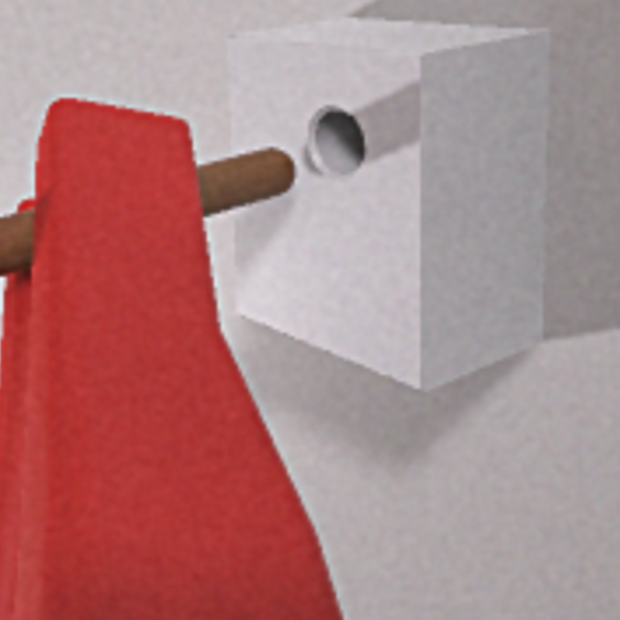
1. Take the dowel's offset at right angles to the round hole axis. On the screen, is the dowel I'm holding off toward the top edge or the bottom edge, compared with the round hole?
bottom
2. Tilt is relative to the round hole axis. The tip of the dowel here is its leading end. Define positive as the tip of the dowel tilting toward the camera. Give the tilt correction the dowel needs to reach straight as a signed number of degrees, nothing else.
-2
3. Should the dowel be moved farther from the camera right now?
No
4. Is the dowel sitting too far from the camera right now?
Yes
